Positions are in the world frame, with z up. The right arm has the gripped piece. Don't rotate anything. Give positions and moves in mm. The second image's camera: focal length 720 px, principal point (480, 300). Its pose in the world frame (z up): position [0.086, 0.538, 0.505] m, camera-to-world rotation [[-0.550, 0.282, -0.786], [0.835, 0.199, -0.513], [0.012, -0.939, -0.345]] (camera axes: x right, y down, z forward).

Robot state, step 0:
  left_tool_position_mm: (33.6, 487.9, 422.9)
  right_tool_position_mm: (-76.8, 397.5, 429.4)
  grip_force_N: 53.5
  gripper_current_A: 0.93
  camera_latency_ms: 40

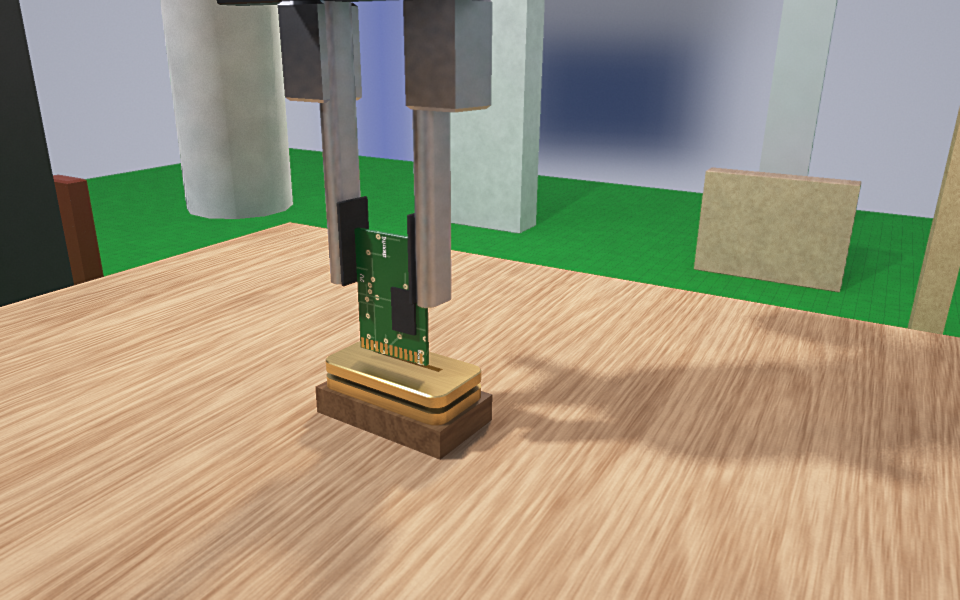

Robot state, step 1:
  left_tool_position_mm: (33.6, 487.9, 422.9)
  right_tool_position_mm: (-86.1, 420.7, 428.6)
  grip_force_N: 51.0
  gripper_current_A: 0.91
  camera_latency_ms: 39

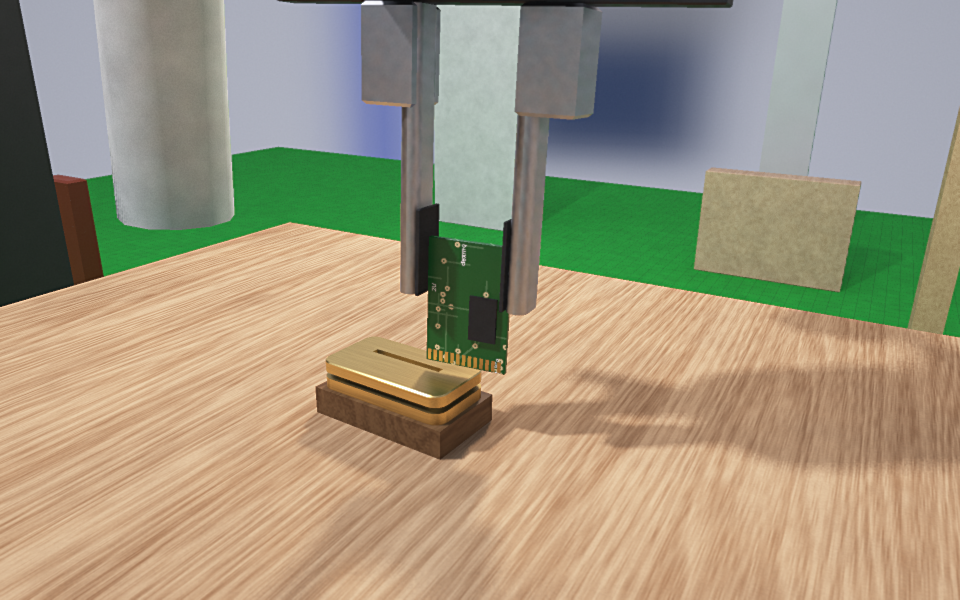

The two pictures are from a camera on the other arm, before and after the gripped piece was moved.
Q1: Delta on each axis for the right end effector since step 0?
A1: (-9.3, 23.2, -0.8)
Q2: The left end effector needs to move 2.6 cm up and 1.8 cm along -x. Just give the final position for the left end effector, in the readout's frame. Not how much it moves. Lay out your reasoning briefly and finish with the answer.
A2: Now at (33.6, 487.9, 422.9)
Move by (-18.0, 0.0, 26.0)
x: 33.6 - 18.0 = 15.6
y: 487.9 + 0.0 = 487.9
z: 422.9 + 26.0 = 448.9
Answer: (15.6, 487.9, 448.9)
